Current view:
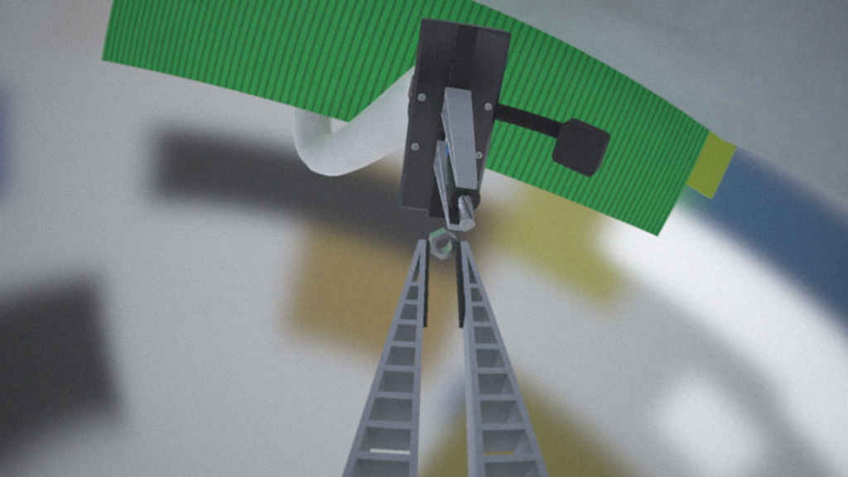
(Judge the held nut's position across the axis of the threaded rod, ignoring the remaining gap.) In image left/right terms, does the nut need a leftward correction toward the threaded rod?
No
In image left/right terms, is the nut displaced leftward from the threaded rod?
Yes
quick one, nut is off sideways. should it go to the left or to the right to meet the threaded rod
to the right
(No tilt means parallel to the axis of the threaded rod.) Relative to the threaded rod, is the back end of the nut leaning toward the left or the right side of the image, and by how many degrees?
Toward the right side, 10 degrees
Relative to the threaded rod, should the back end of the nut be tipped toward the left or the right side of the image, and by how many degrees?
Toward the left side, 10 degrees
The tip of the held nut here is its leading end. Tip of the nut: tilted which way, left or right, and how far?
10° to the left
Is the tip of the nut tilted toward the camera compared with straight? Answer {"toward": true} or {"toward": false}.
{"toward": false}
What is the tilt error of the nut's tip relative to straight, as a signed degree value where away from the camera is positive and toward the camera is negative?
+13°
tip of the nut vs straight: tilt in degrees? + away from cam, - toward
+13°
